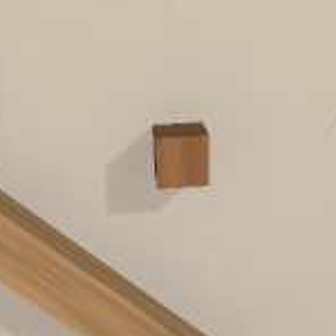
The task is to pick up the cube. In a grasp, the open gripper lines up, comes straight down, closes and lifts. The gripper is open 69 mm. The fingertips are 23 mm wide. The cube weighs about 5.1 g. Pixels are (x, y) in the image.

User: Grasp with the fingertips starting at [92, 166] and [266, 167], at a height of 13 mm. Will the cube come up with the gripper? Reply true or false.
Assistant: true
